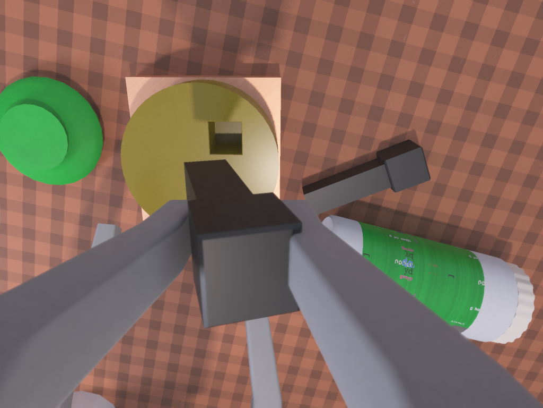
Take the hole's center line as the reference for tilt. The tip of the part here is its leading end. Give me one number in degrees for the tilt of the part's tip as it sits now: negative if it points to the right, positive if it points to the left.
+16.4°
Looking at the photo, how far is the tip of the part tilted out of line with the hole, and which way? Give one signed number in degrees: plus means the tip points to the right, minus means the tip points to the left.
-16.4°
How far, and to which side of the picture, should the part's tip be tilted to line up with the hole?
16.4° to the right
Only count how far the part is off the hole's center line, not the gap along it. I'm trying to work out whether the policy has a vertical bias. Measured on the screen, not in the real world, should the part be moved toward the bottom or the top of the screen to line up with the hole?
Top
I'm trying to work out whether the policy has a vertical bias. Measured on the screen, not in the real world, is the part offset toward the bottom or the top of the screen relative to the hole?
Bottom
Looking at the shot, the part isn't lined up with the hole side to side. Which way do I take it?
Right
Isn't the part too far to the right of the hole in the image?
No
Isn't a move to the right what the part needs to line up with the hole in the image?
Yes
